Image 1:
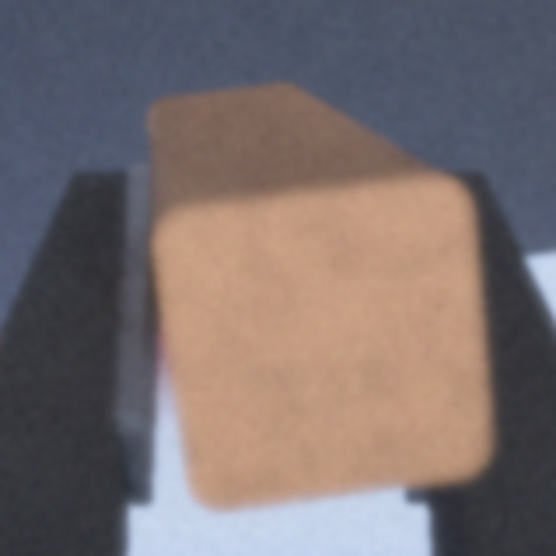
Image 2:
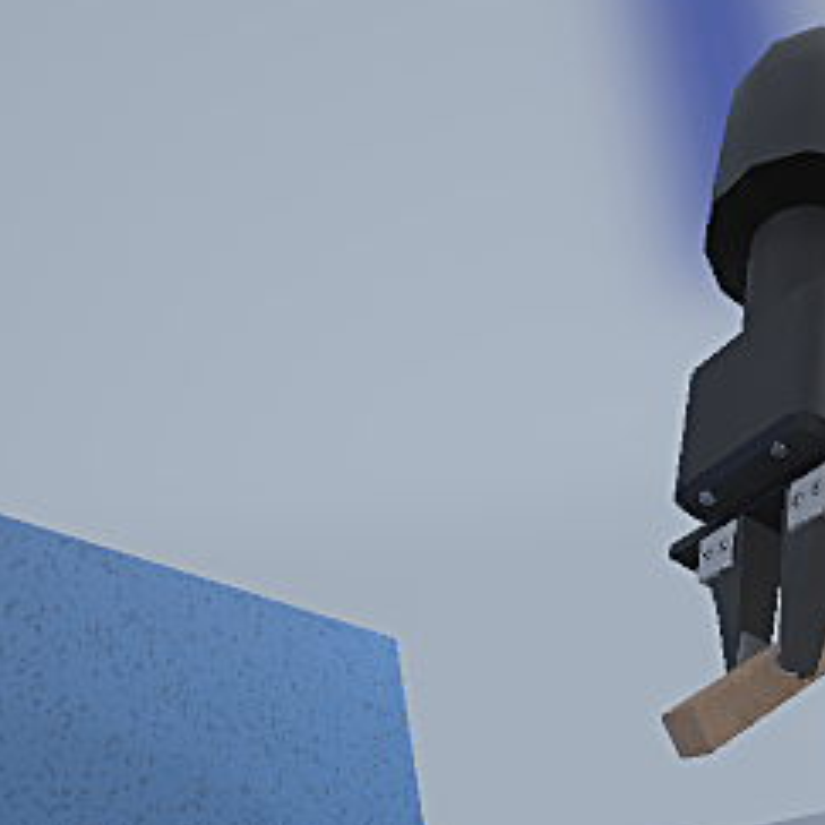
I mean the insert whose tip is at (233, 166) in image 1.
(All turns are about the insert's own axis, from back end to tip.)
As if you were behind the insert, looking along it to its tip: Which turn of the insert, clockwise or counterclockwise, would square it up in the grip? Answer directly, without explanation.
clockwise

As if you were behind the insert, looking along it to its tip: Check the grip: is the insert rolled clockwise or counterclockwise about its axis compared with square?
counterclockwise

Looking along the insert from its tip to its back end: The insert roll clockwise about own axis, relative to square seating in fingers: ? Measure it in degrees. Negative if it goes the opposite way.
7

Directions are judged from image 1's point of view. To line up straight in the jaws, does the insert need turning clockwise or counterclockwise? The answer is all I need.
clockwise
